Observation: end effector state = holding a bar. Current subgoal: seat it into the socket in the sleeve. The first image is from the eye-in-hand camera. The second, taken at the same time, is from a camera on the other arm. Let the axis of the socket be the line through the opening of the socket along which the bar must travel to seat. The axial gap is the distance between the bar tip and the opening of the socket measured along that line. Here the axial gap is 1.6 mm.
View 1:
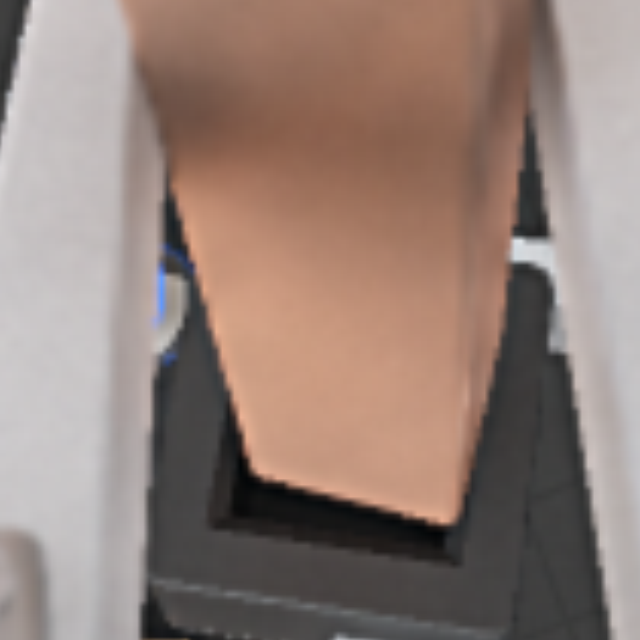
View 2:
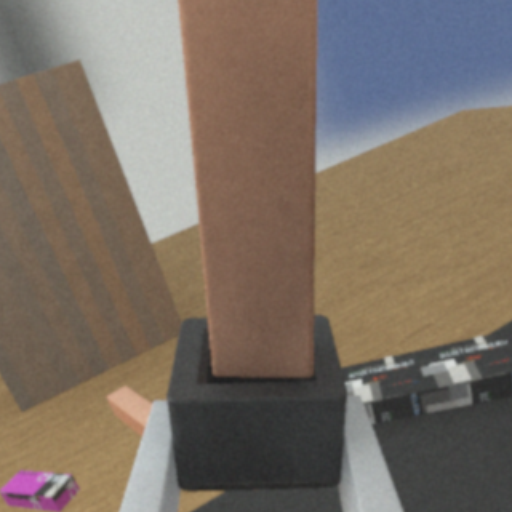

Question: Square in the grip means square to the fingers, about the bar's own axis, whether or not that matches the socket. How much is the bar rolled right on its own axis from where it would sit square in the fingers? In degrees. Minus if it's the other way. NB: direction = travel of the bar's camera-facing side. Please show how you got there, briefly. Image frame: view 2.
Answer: Across its tip, its midline runs from (218, 350) to (313, 351)
Square in the fingers, that would run from (219, 357) to (311, 344)
So it's rolled about 17° left
Answer: -17
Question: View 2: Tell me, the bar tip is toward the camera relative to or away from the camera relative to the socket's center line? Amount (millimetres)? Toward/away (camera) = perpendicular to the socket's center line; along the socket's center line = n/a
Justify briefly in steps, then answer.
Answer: View 2: tip at (265, 350), socket at (255, 352)
View 1: tip at (378, 394), socket at (352, 418)
Let g be the gap along the axis, d the offset away from view 2's camera, and s the offset to the right in view 2
s ≈ 2.1 mm
In view 2 it looks 0.3 mm out along the axis: 0.86 g + 0.51 d = 0.3
In view 1 it looks 2.6 mm across the axis (right is positive): -0.97 d + 0.26 s = 2.6
Solving: g = 1.6 mm, d = -2.1 mm
Answer: 2.1 mm toward
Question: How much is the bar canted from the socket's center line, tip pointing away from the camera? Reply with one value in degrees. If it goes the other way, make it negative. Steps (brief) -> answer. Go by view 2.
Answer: Tip at (265, 350)
50 mm back along its center line: (256, 91)
If it were straight, that would be at (261, 90)
The difference has a component of 0.1 px toward the camera
At about 0.8 px/mm, that's 0.1 / 0.8 = 0.1 mm
Its back end leans asin(0.1 / 50) = 0° that way
Answer: 0
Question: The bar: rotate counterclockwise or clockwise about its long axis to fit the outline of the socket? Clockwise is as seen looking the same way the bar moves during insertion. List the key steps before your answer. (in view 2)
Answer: Across its tip, its midline runs from (218, 350) to (313, 351)
Matched to the socket, that would run from (218, 352) to (313, 348)
So it's rolled about 6° clockwise
Answer: Counterclockwise
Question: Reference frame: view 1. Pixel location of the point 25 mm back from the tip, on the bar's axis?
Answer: (373, 319)
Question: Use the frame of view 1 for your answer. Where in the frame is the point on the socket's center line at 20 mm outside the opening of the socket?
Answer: (346, 356)
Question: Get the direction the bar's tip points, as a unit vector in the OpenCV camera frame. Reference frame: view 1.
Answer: [0.03, 0.49, 0.87]
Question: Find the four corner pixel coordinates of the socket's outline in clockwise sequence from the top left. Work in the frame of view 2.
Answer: (210, 331), (299, 328), (307, 376), (205, 379)
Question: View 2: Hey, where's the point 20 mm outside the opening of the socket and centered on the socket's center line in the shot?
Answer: (253, 265)
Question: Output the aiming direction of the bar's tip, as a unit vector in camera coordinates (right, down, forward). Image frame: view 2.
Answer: [0.04, 0.85, 0.53]
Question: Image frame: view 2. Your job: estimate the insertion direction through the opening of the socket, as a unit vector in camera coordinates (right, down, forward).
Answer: [0.02, 0.85, 0.53]
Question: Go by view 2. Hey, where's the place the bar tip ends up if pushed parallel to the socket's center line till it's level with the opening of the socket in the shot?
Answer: (265, 357)
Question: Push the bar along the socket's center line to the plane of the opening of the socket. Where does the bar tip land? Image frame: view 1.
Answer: (378, 399)
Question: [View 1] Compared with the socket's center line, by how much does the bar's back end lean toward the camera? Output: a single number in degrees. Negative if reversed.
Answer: 1
